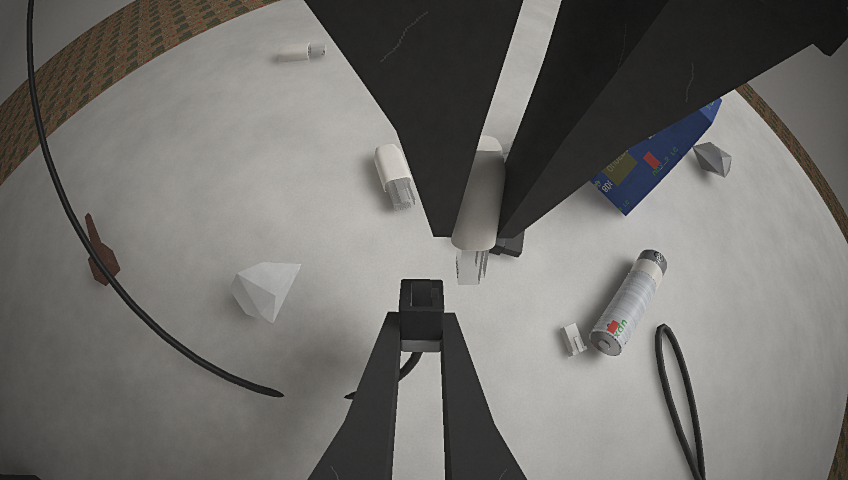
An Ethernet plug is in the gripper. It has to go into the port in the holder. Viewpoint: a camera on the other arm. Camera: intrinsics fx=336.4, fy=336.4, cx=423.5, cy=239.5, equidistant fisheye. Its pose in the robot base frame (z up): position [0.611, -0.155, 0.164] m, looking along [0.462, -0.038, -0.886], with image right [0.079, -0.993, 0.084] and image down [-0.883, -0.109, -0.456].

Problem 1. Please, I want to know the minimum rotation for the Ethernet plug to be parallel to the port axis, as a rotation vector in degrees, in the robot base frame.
[0, 0, 0]
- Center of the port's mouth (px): (421, 293)
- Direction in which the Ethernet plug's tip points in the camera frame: [-0.02, 0.82, 0.57]
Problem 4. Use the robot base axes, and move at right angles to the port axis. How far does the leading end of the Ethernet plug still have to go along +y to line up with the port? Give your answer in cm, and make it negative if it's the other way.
1.44
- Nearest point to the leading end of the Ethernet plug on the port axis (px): (422, 271)
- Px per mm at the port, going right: 2.9
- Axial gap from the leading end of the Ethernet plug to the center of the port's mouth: 0.97 cm
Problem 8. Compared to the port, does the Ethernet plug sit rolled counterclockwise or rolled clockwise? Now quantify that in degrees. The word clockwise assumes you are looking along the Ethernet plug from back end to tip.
0.0 degrees
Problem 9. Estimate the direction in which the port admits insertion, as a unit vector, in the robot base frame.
[-0.46, -0.09, -0.88]
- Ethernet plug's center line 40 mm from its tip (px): (479, 155)
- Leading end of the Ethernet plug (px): (466, 273)
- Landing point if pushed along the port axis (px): (463, 295)
